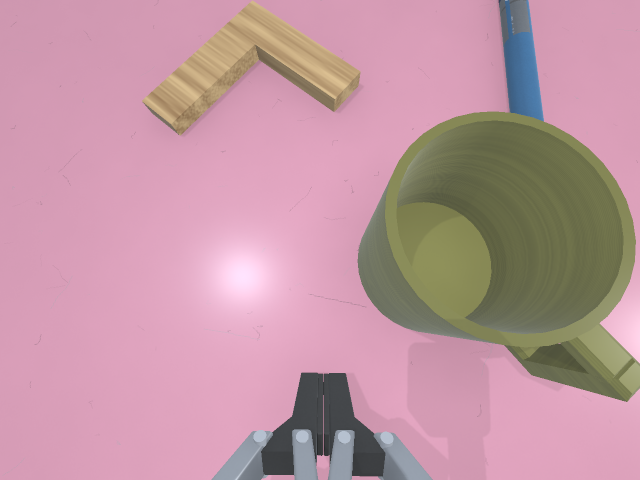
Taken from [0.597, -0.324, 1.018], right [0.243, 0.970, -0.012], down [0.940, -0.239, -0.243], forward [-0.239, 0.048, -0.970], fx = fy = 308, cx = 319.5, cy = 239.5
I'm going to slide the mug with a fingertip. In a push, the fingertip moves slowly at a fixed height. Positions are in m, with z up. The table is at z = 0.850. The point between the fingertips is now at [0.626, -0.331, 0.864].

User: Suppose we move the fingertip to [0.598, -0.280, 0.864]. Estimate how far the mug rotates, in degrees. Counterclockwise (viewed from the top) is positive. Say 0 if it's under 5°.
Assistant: 0

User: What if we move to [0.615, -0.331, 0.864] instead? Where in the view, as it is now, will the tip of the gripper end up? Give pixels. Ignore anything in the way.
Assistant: [318, 358]

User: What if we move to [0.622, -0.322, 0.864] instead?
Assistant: [340, 369]

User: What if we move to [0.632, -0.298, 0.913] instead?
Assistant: [431, 409]

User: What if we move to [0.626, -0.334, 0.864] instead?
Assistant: [317, 384]
